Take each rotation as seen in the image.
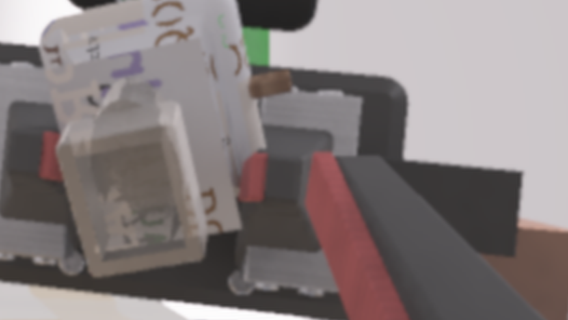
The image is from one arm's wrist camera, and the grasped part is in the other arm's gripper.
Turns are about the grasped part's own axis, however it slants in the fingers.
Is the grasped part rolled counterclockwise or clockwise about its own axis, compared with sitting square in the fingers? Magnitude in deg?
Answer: Counterclockwise, 18°
